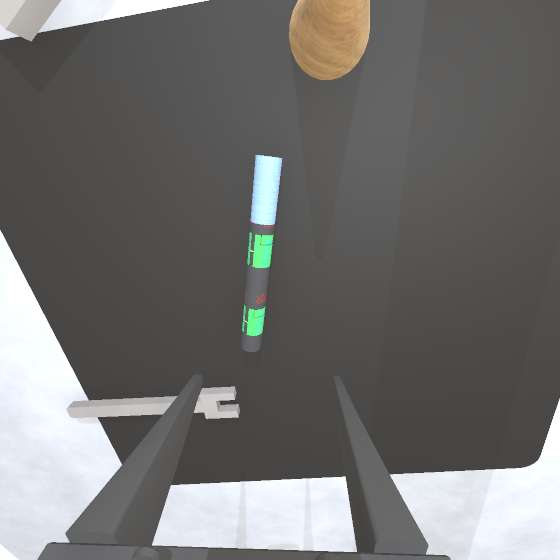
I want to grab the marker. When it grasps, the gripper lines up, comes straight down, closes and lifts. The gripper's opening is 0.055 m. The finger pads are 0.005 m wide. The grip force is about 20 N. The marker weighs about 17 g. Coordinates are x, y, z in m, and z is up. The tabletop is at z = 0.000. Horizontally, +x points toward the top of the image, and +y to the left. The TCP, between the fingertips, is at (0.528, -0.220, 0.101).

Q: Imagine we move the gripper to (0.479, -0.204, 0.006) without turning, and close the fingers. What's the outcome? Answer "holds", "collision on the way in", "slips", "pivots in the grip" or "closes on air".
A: holds

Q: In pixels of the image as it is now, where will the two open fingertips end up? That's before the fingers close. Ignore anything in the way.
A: (223, 341) and (291, 341)

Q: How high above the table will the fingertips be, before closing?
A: 0.006 m

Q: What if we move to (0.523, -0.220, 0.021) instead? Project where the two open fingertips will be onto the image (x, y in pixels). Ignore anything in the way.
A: (236, 301) and (315, 301)

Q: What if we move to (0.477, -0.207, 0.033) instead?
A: (218, 366) and (294, 367)

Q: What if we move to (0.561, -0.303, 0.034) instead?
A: (367, 256) and (462, 256)

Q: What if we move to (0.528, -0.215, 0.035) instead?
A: (223, 304) and (308, 305)

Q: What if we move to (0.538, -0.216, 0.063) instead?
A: (212, 312) and (314, 313)

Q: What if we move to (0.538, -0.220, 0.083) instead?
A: (211, 333) and (328, 333)

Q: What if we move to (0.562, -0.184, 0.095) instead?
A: (106, 299) and (242, 299)
